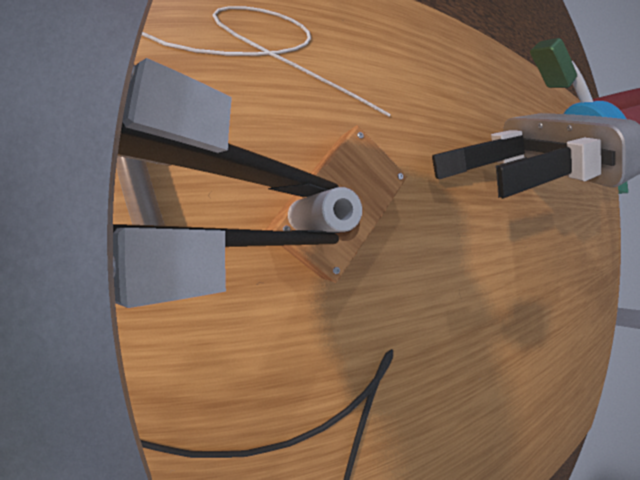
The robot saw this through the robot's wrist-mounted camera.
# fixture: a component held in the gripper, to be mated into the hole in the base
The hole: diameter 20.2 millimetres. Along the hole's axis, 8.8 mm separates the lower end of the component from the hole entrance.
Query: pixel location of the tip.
(303,215)

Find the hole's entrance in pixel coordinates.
(345,224)

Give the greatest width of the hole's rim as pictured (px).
33 px

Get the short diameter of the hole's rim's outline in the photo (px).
29 px

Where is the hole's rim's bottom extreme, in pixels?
(347,240)

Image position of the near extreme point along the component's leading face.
(288,217)

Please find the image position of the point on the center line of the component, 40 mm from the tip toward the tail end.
(334,210)

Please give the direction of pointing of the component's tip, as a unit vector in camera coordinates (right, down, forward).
[-0.38, -0.02, 0.93]

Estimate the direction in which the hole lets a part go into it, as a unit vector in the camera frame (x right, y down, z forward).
[-0.38, 0.00, 0.93]

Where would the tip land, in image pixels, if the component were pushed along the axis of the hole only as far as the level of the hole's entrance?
(298,216)

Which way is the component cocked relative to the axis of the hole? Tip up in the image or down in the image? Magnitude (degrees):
Up, 1°

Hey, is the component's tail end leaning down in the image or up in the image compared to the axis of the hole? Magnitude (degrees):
Down, 1°

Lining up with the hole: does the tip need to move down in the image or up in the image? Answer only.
Down

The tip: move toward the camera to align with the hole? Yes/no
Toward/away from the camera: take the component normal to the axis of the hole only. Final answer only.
No
